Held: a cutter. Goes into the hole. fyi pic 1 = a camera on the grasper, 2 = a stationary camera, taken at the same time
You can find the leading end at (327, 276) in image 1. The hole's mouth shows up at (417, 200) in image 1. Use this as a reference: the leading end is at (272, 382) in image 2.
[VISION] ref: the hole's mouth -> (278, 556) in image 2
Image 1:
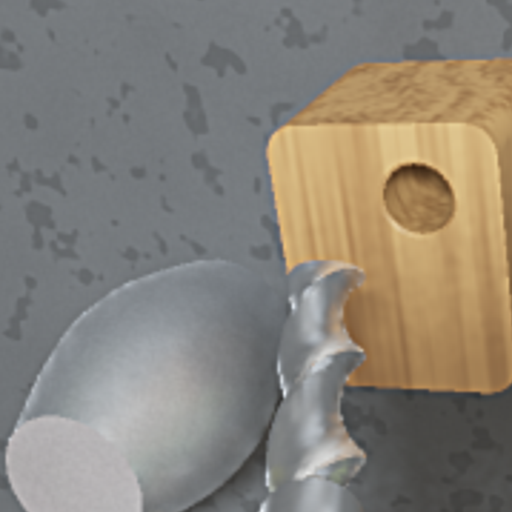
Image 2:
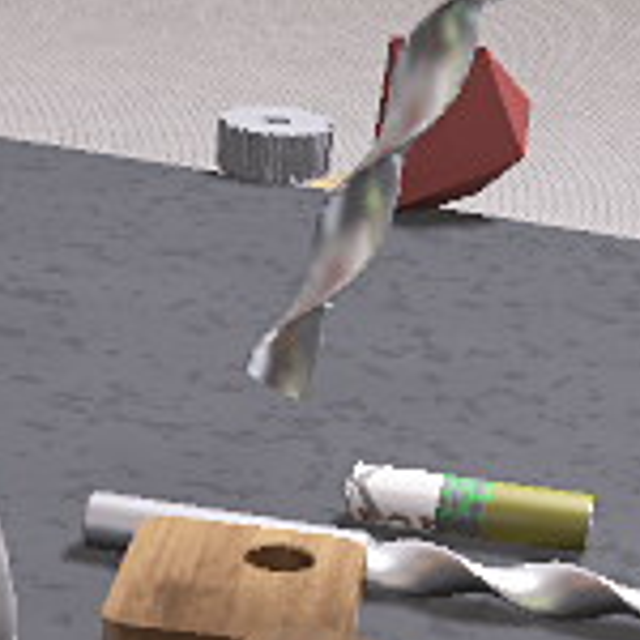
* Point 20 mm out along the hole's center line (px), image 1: (367, 257)
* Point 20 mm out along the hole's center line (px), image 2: (289, 430)
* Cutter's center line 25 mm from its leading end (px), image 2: (349, 230)

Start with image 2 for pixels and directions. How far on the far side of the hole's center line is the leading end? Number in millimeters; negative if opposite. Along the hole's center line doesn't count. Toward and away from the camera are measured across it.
1

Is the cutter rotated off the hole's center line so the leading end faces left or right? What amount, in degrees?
21° left

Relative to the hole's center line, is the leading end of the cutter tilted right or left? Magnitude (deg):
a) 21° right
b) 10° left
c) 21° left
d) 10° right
c
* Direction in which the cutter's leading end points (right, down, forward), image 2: [-0.43, 0.80, 0.42]
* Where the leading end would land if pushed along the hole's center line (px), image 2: (259, 553)
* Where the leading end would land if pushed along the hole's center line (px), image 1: (397, 198)

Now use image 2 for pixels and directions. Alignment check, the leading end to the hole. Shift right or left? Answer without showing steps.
Right

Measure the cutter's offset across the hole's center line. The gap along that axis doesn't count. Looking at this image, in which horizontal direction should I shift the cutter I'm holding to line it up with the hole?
To the right.
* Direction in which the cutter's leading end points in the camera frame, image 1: [0.00, -0.49, 0.87]
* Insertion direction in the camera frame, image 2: [-0.08, 0.89, 0.46]
